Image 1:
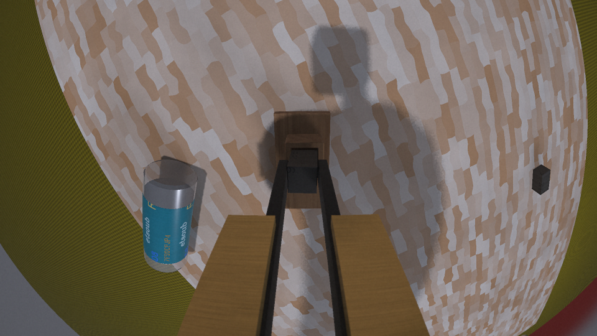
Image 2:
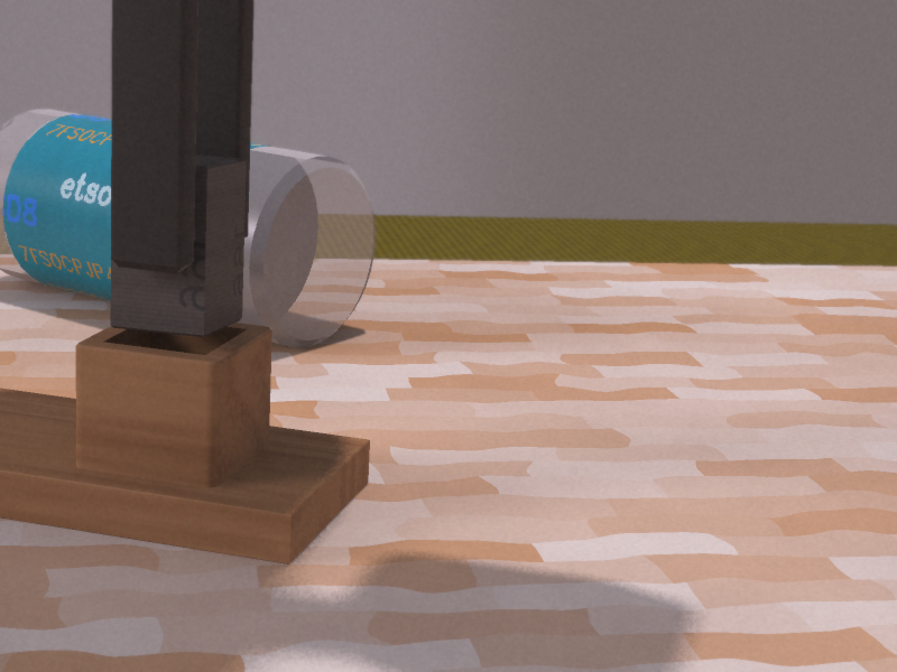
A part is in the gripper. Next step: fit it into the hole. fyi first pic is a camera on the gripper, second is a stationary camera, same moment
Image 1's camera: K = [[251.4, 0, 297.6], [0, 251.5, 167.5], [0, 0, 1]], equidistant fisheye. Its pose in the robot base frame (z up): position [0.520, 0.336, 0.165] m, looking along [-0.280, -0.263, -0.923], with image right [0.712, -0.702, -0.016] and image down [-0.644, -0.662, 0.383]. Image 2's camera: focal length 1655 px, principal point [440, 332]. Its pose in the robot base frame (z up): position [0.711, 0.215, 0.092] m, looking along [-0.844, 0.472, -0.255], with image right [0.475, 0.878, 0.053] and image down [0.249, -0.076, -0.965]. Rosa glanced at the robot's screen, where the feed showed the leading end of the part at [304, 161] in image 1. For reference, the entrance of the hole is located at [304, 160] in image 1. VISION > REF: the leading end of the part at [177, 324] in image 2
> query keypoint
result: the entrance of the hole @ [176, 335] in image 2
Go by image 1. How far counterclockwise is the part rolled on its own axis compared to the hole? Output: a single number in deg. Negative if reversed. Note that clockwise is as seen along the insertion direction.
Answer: 0
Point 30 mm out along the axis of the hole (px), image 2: [179, 135]

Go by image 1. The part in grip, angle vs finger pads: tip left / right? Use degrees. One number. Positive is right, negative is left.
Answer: 3
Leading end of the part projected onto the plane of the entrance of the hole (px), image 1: [304, 160]

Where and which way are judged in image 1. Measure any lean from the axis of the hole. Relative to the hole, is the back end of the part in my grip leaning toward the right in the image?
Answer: No

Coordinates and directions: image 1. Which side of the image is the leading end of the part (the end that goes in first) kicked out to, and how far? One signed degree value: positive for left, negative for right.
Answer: -3°
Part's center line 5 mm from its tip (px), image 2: [178, 291]
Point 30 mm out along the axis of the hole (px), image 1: [305, 183]

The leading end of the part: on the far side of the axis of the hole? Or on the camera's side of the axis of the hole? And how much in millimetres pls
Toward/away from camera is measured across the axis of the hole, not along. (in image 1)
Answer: 0 mm

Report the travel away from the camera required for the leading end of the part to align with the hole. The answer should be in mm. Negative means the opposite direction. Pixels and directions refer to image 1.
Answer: 0
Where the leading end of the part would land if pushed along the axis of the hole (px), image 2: [177, 335]
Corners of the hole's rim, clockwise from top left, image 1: [290, 147], [318, 147], [318, 173], [291, 173]
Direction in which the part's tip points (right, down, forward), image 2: [-0.05, 0.98, 0.20]
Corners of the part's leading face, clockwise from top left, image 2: [110, 328], [153, 311], [242, 320], [203, 337]
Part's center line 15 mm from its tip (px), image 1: [303, 172]
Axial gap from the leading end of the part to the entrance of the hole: 2 mm
